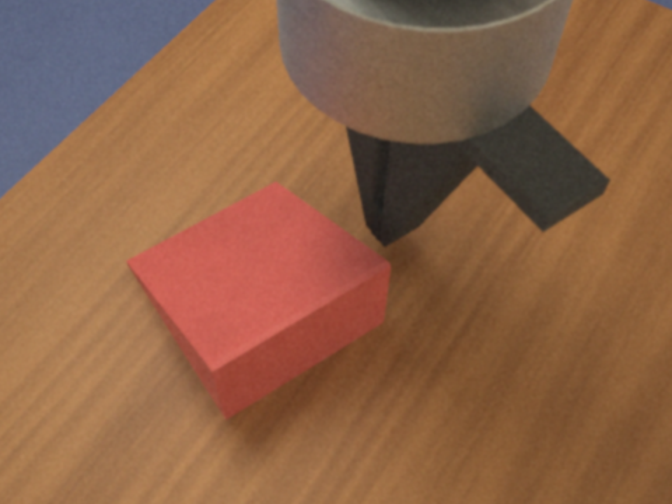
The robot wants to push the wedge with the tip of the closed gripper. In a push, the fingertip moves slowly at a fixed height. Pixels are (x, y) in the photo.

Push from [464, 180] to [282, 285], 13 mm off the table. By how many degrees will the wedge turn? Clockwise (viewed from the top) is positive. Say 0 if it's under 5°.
0
